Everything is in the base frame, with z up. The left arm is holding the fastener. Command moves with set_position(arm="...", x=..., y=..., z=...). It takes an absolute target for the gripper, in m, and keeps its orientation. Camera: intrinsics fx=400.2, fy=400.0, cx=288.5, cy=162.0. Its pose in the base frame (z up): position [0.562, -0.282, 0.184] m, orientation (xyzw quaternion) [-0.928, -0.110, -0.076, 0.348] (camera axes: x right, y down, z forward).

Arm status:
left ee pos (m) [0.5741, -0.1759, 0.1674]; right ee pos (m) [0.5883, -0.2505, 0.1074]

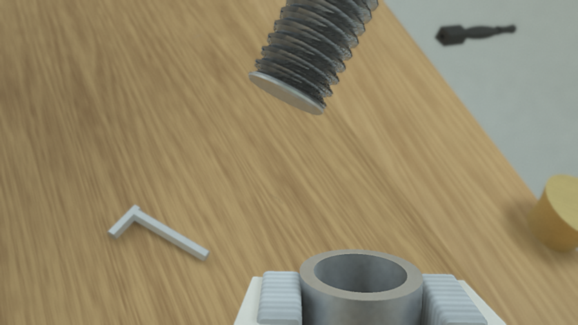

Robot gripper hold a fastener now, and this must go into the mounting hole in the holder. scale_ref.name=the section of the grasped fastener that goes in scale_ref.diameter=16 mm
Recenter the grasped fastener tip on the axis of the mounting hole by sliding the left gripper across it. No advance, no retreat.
set_position(arm="left", x=0.5870, y=-0.1771, z=0.1733)
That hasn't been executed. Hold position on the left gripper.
set_position(arm="left", x=0.5741, y=-0.1759, z=0.1674)
